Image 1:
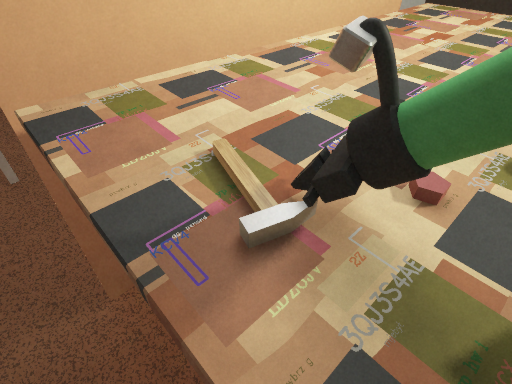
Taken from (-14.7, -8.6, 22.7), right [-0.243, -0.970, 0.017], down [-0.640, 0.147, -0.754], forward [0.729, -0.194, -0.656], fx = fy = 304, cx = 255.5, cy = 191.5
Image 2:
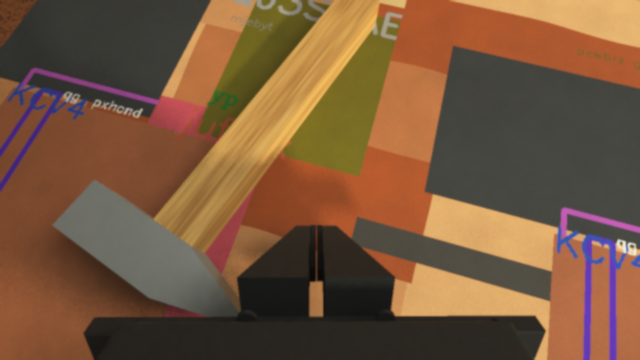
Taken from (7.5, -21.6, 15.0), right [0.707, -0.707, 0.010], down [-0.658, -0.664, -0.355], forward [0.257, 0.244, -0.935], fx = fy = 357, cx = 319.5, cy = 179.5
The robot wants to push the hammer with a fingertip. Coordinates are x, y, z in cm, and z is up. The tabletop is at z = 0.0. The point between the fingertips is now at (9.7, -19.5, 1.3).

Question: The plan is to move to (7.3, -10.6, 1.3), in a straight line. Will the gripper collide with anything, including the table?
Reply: Yes.

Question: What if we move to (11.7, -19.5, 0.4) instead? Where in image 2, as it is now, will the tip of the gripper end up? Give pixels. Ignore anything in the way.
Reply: (349, 203)

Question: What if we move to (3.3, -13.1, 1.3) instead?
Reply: (82, 230)
